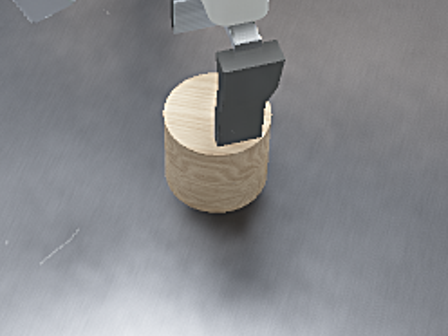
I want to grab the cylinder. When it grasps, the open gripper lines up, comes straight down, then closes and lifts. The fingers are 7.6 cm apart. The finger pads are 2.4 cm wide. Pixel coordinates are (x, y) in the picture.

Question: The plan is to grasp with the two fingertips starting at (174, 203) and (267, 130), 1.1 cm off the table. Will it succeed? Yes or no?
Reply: Yes
